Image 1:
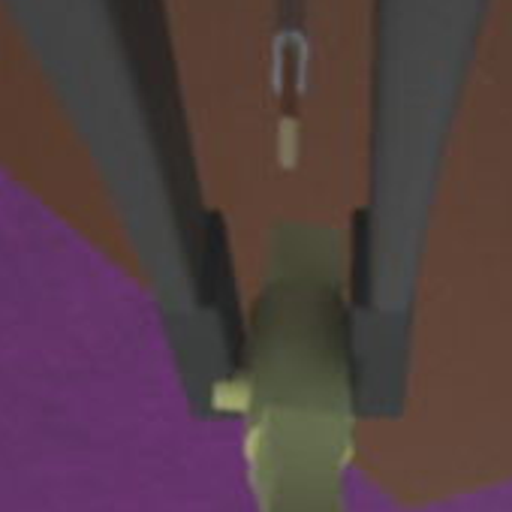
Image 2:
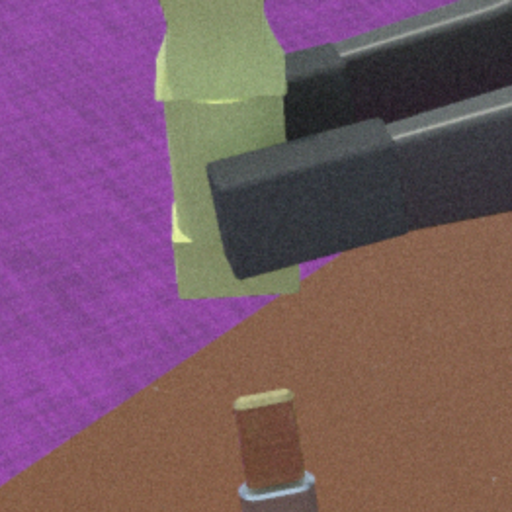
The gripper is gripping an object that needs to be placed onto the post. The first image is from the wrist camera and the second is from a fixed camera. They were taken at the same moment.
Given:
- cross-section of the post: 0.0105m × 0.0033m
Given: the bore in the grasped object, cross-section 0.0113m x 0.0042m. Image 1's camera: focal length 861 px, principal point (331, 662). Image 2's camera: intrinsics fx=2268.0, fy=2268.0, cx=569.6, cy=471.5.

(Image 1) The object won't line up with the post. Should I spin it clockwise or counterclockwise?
Spin it 9° counterclockwise.

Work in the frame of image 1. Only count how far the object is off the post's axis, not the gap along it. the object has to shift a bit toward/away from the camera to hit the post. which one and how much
toward, 1 mm

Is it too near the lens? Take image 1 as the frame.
No

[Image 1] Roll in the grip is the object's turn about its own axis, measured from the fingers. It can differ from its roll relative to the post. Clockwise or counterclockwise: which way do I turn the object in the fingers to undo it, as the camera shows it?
counterclockwise

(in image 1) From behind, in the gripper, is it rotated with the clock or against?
with

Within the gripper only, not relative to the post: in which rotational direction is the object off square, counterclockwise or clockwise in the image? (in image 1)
Clockwise

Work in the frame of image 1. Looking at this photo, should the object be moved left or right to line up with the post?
It should be moved left.

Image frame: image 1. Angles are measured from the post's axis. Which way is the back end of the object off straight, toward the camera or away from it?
Toward the camera, by 3°.

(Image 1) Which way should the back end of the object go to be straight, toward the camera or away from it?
Away from the camera, by 3°.

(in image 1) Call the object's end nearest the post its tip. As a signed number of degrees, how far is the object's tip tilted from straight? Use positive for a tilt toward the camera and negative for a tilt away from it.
-3°
